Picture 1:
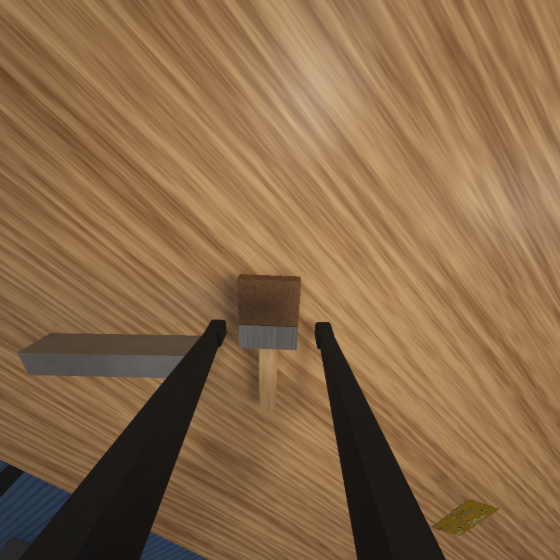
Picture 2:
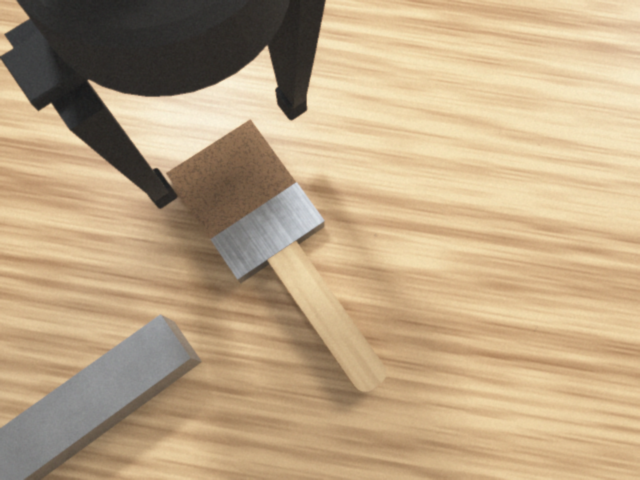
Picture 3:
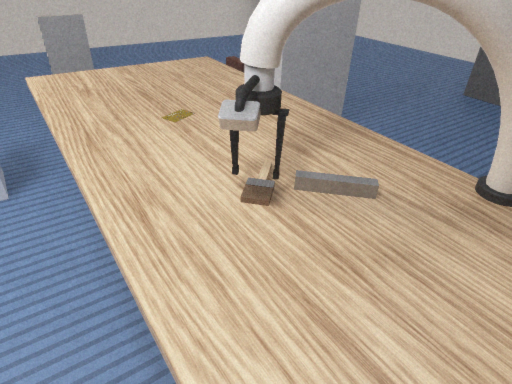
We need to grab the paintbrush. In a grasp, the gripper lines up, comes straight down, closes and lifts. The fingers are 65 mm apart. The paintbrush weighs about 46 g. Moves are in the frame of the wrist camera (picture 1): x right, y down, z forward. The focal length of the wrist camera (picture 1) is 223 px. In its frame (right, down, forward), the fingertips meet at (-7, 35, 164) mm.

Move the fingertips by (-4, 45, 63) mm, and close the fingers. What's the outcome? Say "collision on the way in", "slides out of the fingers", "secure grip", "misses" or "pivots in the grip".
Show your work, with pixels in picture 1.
Open fingertips: (236, 358) and (300, 359)
Their height above the table: 7 mm
Way in: clear.
The fingers overlap it by 5 mm from their tips.
Width at the pads: 17 mm
Once gripped, the pads press on it head-on.
Weight: about 46 g
Center of mass: (268, 337), 26 mm horizontally from the middle of where it's gripped
The pads can hold that.
Answer: secure grip

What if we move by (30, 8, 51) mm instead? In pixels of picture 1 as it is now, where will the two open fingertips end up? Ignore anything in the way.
(269, 324) and (337, 325)

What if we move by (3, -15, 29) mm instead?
(238, 302) and (313, 303)

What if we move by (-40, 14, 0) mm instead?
(172, 346) and (260, 348)
